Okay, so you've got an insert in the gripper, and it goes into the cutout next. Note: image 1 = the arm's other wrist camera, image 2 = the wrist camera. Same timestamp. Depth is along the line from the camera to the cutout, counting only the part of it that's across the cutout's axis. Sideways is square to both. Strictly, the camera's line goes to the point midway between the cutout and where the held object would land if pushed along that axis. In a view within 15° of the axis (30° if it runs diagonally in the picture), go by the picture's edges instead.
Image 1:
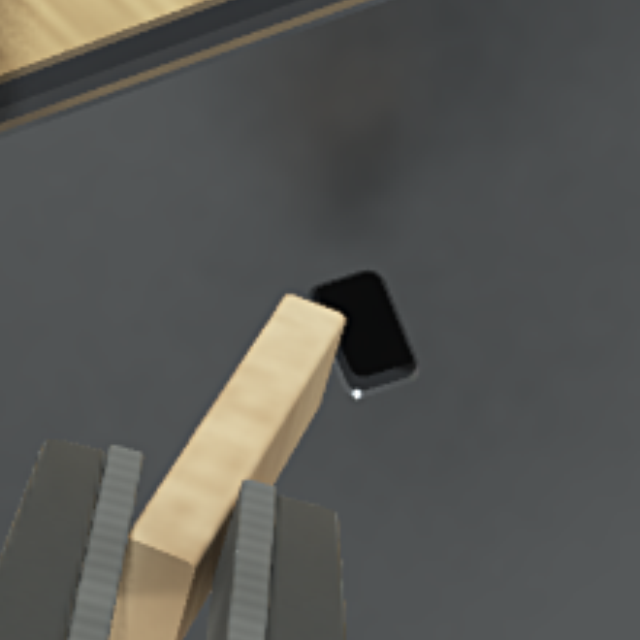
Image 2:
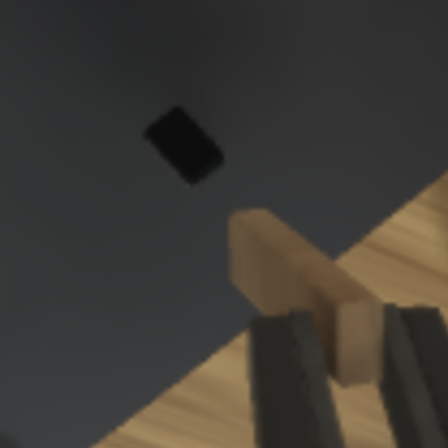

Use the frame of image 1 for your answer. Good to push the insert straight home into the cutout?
No. Swing the insert's tail end 9 deg right and 6 deg to the near side, pivoting on its tip. Roll it 37 deg counterclockwise, as seen from its tail end. Shift the insert 4.2 mm right and 5.9 mm to the far side. Then guide it straight in.

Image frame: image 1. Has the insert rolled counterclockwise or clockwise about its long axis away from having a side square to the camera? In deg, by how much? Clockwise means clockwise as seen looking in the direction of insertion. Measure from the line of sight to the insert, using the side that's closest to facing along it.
13 deg counterclockwise
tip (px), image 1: (301, 352)
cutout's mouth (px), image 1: (363, 334)
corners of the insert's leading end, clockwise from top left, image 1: (285, 292), (346, 315), (318, 411), (258, 388)
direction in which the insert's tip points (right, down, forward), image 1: [0.33, -0.48, 0.81]
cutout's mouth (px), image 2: (185, 147)
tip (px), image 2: (249, 246)
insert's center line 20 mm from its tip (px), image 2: (314, 303)
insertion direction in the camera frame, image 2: [-0.05, -0.37, 0.93]
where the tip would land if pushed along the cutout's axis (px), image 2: (223, 187)
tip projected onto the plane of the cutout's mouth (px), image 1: (328, 255)
